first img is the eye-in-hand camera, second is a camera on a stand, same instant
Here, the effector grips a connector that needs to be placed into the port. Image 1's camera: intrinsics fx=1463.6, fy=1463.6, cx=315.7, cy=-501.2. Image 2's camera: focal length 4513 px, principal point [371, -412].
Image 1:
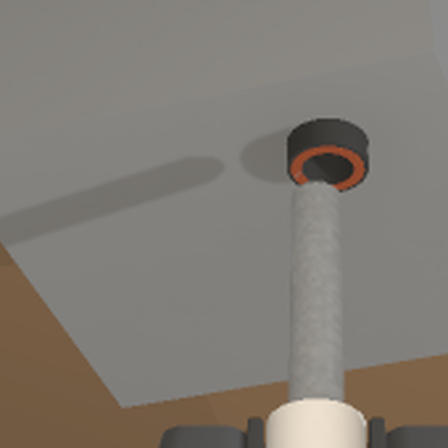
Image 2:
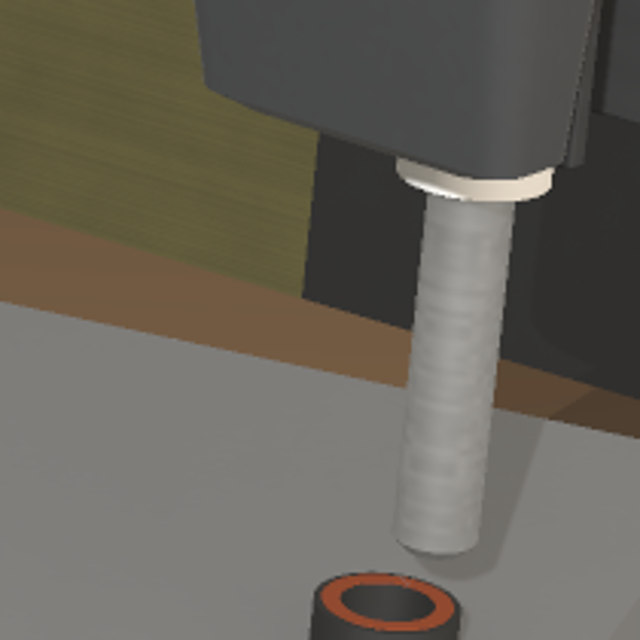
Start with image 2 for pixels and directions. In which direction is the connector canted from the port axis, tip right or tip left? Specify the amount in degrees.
0°

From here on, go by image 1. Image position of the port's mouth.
[327, 168]

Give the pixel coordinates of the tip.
[316, 190]

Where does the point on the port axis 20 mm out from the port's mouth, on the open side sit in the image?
[329, 422]

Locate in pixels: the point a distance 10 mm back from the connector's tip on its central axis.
[316, 312]

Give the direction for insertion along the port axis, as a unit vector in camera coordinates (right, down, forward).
[0.00, -0.53, 0.85]

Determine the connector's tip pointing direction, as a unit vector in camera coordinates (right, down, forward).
[0.00, -0.53, 0.85]

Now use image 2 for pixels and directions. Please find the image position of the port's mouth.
[387, 602]

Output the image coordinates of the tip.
[433, 547]

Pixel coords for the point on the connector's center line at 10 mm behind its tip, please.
[455, 342]

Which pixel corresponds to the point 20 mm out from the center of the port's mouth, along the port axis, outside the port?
[431, 191]

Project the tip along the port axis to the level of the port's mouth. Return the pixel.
[426, 607]

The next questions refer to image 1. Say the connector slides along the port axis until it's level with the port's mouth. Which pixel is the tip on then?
[316, 157]

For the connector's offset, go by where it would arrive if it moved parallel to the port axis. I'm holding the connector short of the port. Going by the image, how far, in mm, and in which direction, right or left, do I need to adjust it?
1 mm, right
